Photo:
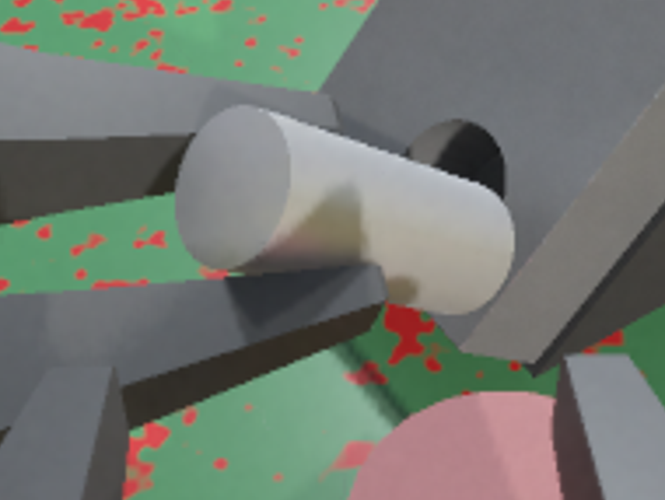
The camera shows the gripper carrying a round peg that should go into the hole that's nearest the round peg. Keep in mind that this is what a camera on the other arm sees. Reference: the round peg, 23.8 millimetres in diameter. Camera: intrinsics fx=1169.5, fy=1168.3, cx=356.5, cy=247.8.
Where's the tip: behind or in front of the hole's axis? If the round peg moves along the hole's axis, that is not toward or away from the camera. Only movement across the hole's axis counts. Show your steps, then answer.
Tip at x=457, y=248, hole at x=446, y=189
Gap along the axis ≈ 10.7 mm
Pushed straight in, it lands at x=491, y=257
Its miss has a component of 62.9 px toward the viewer
Scale that way ≈ 4.27 px/mm
Offset = 62.9 / 4.27 = 14.7 mm
Answer: in front
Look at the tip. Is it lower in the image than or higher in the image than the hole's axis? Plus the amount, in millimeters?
9.8 mm lower
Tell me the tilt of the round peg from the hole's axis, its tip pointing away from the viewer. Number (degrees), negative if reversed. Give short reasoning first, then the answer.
If it were straight, the round peg would be seen about 37° from end-on
It's seen about 37° from end-on
Its back end leans 37 - 37 = 0°
Answer: 0
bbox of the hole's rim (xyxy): [391, 119, 506, 259]
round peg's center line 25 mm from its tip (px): x=366, y=223
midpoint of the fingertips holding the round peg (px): x=357, y=211
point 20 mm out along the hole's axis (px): x=380, y=167
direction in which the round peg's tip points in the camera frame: [0.65, 0.16, 0.75]
